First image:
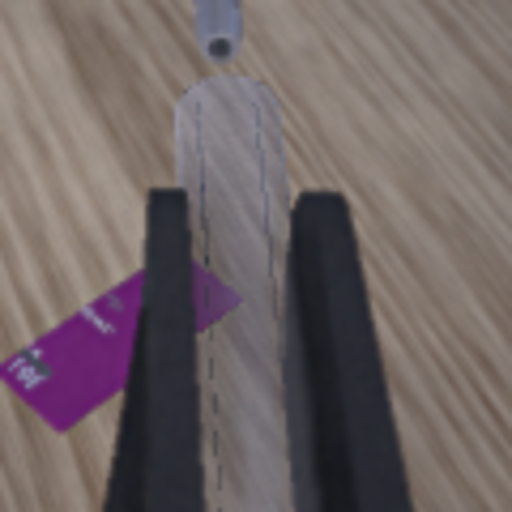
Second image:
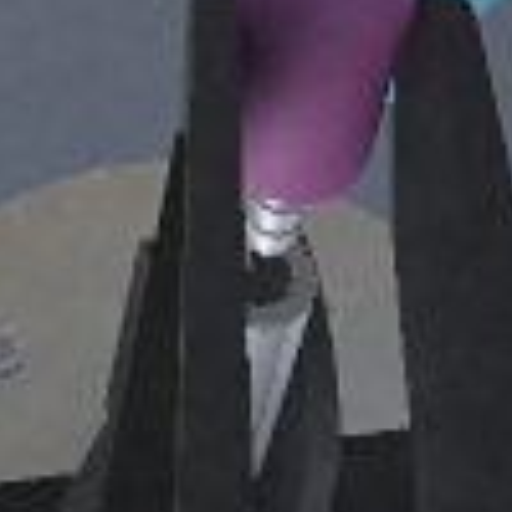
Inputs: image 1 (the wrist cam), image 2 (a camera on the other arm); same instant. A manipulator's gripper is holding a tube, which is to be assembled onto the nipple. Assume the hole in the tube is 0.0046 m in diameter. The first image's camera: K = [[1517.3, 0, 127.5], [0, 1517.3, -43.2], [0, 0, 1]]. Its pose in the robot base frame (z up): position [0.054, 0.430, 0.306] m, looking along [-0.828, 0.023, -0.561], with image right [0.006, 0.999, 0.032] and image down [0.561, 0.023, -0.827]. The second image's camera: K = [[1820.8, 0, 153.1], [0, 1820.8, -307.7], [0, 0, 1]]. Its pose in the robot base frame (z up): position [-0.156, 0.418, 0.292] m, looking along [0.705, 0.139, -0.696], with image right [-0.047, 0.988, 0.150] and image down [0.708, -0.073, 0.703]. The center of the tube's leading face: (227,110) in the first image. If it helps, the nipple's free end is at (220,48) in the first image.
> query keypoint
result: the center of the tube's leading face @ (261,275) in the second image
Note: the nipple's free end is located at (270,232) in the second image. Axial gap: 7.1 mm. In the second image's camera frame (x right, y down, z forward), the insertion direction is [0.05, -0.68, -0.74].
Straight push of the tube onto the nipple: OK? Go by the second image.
Yes. It's lined up and straight, so guide it straight on.
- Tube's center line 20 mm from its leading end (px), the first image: (243,325)
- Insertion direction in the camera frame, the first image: [0.00, -0.60, 0.80]
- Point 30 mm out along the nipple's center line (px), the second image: (233,402)
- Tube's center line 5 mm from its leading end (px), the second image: (254,303)
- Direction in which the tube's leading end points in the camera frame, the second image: [0.06, -0.65, -0.76]
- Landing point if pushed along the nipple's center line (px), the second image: (271,229)
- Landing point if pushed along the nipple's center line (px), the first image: (221,50)
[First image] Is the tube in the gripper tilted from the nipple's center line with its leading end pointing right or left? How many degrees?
0.2° right
